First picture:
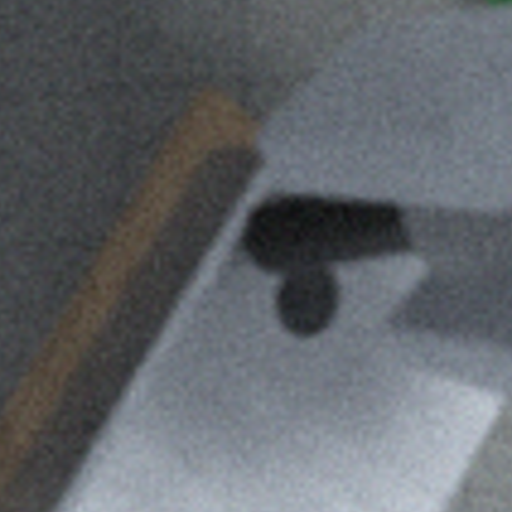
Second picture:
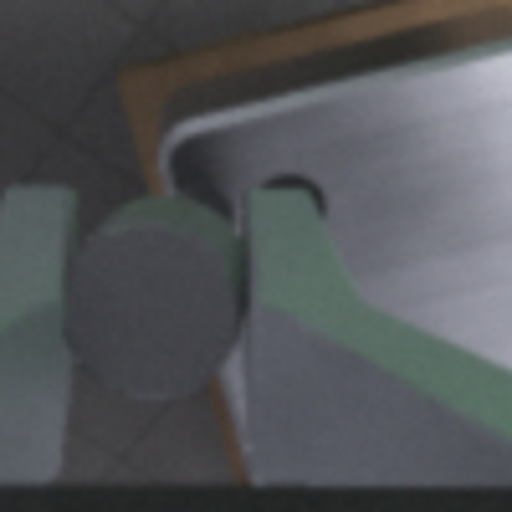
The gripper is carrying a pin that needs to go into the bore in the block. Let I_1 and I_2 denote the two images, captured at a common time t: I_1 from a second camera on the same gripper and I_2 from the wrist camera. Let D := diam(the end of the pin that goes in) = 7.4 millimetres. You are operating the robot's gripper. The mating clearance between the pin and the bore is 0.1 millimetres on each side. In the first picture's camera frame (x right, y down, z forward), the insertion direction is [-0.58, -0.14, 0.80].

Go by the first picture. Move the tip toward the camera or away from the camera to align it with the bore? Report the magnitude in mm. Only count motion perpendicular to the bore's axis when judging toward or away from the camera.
Away, 7.5 mm
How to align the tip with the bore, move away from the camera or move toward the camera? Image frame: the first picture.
Away
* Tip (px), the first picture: (274, 236)
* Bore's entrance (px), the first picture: (308, 299)
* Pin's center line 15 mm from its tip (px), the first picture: (378, 215)
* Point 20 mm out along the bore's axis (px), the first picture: (435, 334)
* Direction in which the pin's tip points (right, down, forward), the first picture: [-0.64, 0.10, 0.76]
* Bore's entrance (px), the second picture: (288, 209)
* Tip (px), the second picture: (199, 221)
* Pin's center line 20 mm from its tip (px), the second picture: (175, 264)
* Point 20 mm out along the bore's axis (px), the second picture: (304, 296)
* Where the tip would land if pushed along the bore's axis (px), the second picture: (199, 210)
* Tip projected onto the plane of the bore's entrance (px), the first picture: (258, 232)
